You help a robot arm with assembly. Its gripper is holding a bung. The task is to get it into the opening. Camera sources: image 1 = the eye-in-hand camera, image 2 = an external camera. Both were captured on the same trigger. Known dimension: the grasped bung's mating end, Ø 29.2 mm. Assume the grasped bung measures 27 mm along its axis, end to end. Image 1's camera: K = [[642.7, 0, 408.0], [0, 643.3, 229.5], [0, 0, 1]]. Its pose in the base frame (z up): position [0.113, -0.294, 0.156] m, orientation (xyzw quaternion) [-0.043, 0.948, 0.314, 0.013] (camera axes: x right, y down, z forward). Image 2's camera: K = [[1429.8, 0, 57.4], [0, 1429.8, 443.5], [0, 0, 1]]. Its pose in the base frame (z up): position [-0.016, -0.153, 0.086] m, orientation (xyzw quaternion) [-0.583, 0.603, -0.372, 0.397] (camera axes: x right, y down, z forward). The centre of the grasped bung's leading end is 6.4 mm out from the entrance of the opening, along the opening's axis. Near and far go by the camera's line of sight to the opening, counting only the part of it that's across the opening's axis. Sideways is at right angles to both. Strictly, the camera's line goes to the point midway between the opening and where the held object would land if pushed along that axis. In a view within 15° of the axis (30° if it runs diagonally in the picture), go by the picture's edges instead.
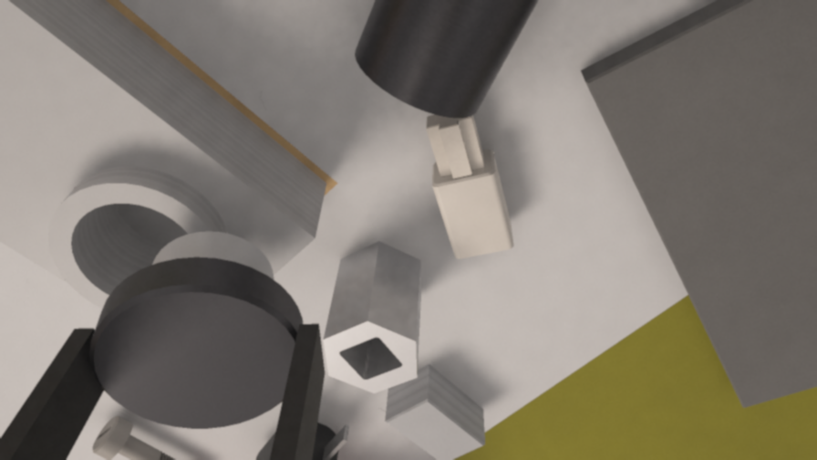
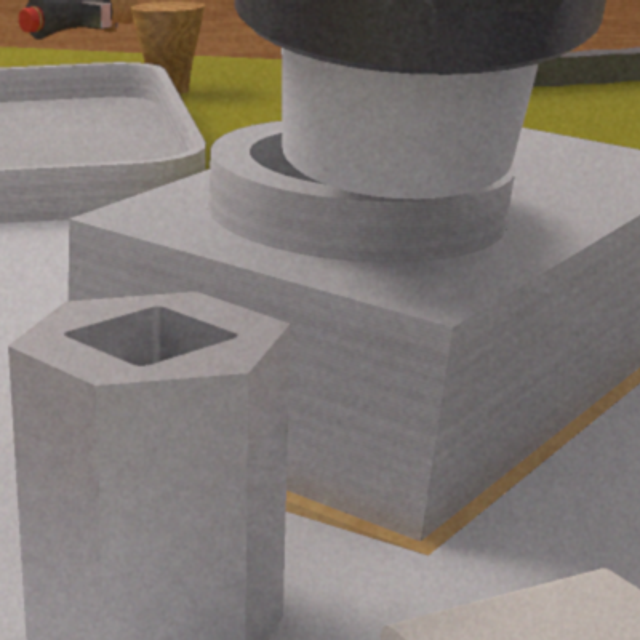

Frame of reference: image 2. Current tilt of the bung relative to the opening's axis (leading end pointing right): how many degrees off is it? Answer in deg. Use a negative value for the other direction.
0
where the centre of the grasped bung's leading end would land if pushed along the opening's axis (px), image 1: (220, 262)
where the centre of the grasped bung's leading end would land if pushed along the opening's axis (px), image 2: (389, 200)
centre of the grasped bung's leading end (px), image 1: (213, 279)
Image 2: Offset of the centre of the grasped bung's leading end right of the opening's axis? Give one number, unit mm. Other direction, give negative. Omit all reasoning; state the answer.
+4.3
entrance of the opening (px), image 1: (136, 257)
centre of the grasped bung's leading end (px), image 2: (396, 149)
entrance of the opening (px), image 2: (360, 156)
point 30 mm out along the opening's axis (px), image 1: (84, 345)
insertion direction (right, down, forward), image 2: [-0.01, 0.89, 0.45]
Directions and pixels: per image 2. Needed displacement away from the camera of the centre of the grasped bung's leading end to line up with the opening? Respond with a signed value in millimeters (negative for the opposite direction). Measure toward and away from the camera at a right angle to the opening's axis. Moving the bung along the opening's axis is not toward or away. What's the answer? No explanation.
+19.2
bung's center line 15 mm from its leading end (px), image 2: (411, 27)
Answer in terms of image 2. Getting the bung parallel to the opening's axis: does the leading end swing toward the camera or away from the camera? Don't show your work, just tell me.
toward
